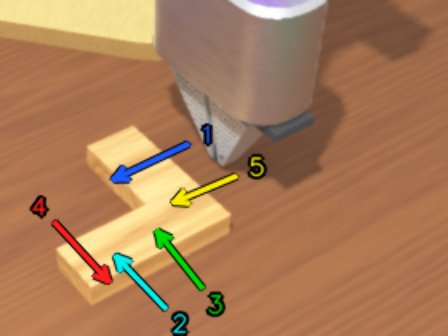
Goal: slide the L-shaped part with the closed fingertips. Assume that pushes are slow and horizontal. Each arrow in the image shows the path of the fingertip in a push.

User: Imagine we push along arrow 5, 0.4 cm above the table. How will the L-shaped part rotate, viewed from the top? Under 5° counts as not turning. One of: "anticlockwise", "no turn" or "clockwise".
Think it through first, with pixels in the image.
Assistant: The push goes from (235, 176) to (174, 202).
In the image, it goes mostly left.
The center of mass is at (142, 212).
The push's line passes through the center of mass.
Pushing left, through the center of mass, slides it with almost no turn.
Answer: no turn
